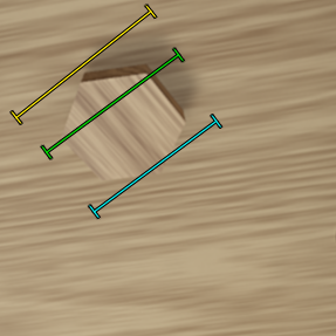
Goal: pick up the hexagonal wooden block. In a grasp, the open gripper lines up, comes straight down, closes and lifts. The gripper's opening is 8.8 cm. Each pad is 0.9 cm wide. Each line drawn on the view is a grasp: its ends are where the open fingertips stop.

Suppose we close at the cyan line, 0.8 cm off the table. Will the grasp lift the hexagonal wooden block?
No
